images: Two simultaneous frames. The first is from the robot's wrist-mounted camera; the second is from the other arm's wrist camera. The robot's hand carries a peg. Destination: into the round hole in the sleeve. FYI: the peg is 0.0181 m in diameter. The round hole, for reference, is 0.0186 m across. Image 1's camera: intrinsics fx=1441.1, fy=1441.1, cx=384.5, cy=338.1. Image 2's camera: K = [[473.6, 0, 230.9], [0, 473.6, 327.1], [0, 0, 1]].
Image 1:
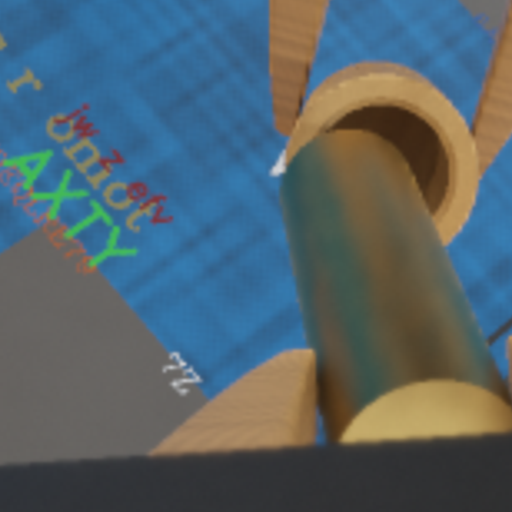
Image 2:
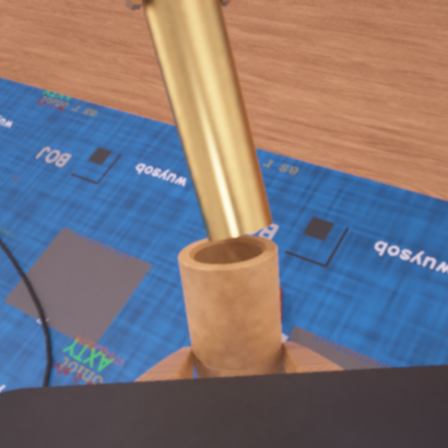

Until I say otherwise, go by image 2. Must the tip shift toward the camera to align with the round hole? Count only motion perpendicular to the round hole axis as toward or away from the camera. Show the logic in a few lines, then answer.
Tip at (240, 231), round hole at (227, 250)
Gap along the axis ≈ 3.7 mm
Pushed straight in, it lands at (241, 244)
Its miss has a component of 4.1 px away from the camera
Scale that way ≈ 1.23 px/mm
Offset = 4.1 / 1.23 = 3.3 mm
Answer: yes
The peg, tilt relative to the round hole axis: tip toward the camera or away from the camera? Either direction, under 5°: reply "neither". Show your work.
If it were straight, the peg would be seen about 73° from end-on
It's seen about 84° from end-on
Its rear end leans 84 - 73 = 11° away from the camera, so its tip points toward the camera
Answer: toward
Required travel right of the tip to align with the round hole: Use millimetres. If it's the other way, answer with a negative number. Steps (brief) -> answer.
Tip at (240, 231), round hole at (227, 250)
Gap along the axis ≈ 3.7 mm
Pushed straight in, it lands at (241, 244)
Its miss has a component of 14.4 px right
Scale that way ≈ 3.7 px/mm
Offset = 14.4 / 3.7 = 3.9 mm
Answer: -3.9
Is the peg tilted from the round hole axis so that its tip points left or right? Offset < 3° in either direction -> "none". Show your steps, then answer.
Tip at (240, 231)
50 mm back along its center line: (186, 25)
If it were straight, that would be at (221, 9)
The difference has a component of 36.7 px left
At about 4.38 px/mm, that's 36.7 / 4.38 = 8.4 mm
Its rear end leans asin(8.4 / 50) = 10° that way, so its tip points right
Answer: right
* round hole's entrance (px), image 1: (381, 174)
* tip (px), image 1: (347, 194)
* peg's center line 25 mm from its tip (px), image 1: (370, 269)
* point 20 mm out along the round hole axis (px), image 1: (384, 193)
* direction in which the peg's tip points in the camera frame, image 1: [-0.13, -0.44, 0.89]
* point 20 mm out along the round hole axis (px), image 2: (219, 172)
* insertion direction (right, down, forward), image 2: [0.09, 0.87, 0.48]
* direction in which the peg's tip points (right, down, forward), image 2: [0.26, 0.92, 0.29]
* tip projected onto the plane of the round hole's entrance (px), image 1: (347, 190)
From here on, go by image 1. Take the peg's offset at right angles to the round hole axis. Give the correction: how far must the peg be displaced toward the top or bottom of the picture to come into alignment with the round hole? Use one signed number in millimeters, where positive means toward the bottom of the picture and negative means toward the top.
-2.2 mm
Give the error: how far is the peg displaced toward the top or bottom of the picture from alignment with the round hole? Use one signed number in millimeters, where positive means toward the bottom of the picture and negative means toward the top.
+2.2 mm
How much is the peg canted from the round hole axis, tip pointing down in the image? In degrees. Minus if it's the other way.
-13
